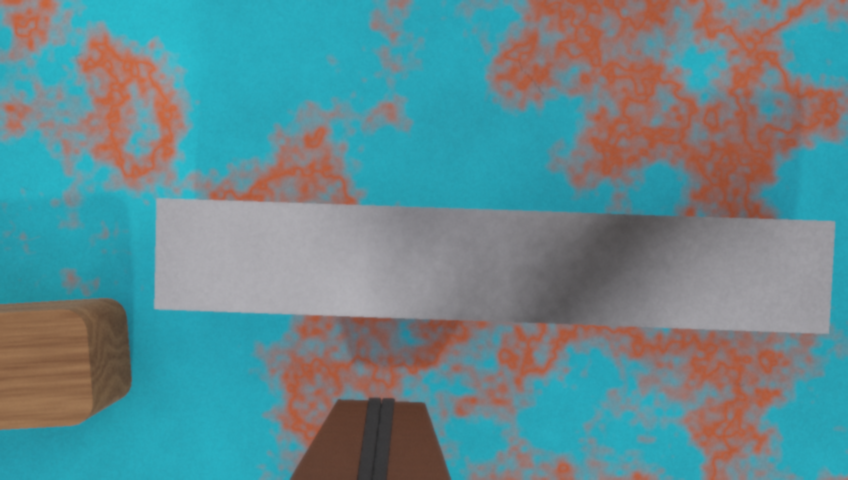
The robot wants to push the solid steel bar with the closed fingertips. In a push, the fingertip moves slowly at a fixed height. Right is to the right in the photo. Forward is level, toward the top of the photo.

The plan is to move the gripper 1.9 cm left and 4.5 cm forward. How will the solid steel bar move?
It slides, and turns clockwise by about 20° (seen from above).

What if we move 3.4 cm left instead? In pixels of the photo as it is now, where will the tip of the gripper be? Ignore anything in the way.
(212, 420)

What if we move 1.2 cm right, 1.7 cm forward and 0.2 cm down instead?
(441, 332)
